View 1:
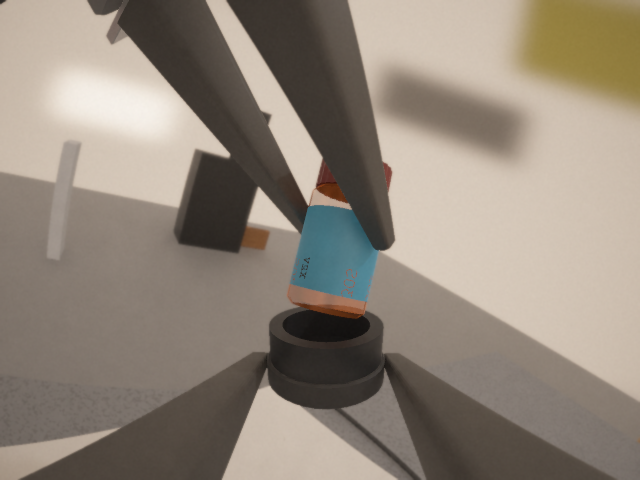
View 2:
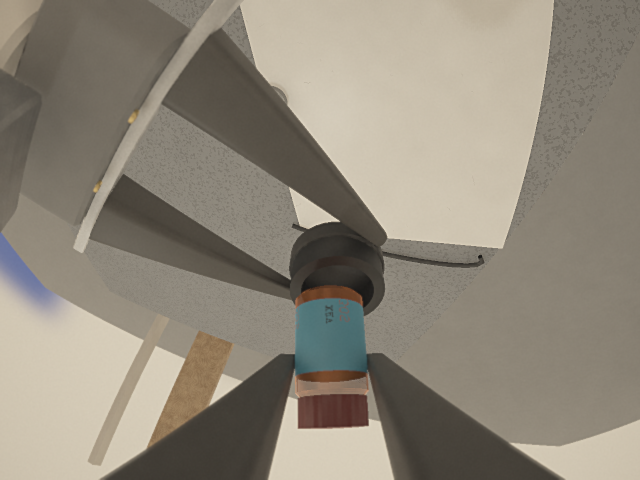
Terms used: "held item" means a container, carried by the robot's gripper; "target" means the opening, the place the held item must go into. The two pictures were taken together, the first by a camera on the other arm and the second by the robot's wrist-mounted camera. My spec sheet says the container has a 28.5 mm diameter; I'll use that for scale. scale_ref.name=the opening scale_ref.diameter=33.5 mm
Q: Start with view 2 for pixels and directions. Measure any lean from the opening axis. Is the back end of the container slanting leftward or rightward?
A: It slants rightward.
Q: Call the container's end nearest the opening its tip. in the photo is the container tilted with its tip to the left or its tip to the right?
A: left
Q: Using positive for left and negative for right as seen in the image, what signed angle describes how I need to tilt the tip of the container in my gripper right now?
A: -2°
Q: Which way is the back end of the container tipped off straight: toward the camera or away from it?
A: The back end is tipped away from the camera.
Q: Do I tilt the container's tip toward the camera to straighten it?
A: No.
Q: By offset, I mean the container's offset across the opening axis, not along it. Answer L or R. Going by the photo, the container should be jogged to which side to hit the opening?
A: R
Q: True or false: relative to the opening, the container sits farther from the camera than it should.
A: False
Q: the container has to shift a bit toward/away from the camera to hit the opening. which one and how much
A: away, 5 mm
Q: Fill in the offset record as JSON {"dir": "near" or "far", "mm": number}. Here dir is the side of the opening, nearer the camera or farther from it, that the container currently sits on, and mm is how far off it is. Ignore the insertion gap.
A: {"dir": "near", "mm": 5}
